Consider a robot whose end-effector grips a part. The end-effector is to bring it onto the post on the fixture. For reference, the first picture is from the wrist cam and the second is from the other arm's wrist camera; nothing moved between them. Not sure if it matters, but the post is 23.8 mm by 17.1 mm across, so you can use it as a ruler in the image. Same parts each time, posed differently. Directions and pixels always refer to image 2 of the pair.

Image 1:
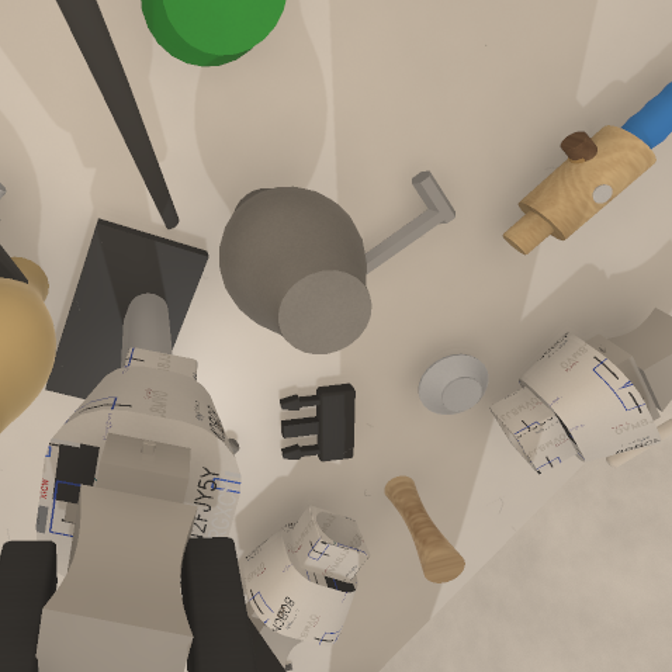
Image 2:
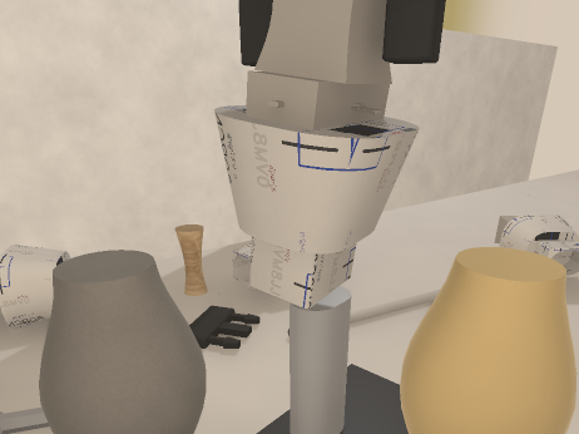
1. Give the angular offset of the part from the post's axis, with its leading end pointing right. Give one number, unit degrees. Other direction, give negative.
-6

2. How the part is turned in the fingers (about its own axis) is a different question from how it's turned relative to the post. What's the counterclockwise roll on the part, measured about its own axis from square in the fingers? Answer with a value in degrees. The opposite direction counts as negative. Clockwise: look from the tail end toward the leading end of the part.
-7

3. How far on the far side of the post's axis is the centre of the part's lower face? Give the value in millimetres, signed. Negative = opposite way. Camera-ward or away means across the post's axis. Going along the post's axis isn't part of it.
-9.2
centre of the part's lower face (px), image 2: (302, 281)
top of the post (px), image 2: (320, 296)

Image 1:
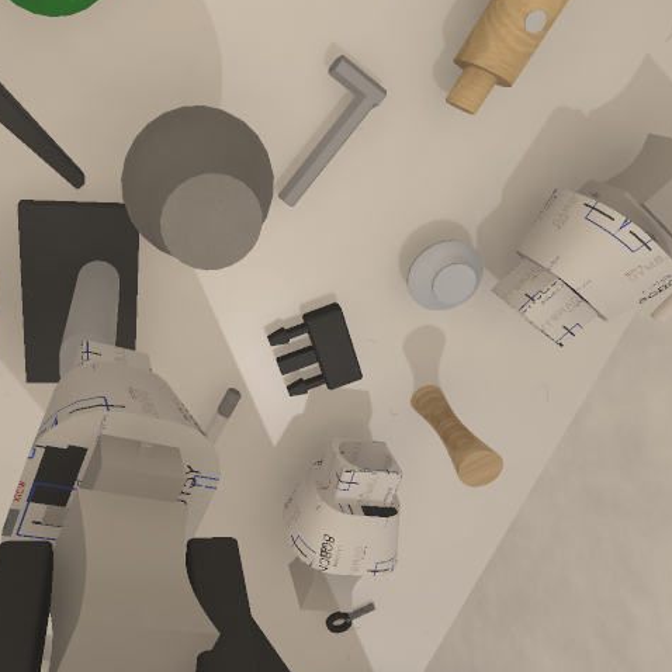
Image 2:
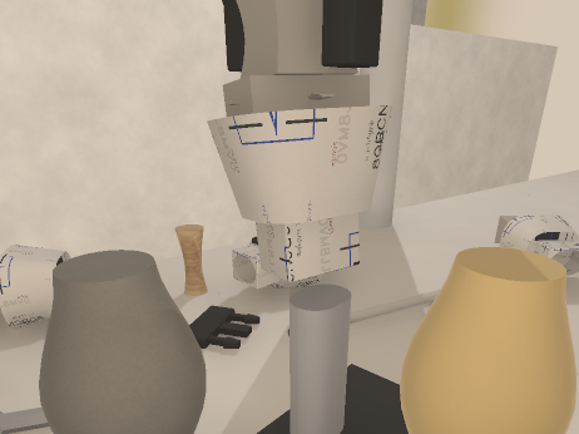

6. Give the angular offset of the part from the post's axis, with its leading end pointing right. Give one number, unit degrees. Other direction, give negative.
+5

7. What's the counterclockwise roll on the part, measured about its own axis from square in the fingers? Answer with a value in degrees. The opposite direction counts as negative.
-18

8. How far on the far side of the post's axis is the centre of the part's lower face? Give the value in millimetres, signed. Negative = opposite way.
+4.2
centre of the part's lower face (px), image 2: (309, 266)
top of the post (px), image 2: (320, 296)
